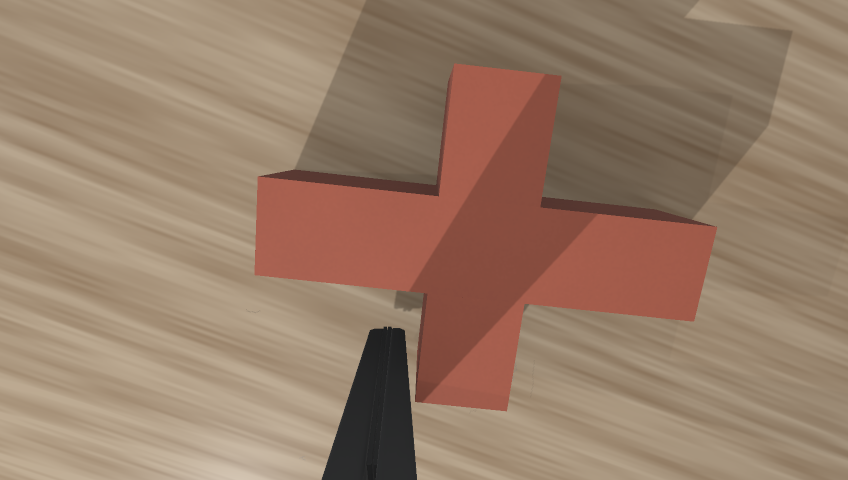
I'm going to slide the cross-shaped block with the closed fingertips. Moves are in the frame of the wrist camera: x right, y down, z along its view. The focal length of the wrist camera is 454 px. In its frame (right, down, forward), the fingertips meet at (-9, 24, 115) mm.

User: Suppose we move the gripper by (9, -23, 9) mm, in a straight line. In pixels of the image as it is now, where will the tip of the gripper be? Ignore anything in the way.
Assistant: (424, 245)

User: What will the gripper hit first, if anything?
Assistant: The cross-shaped block

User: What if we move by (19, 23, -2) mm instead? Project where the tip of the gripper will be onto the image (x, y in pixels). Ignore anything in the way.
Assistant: (464, 428)
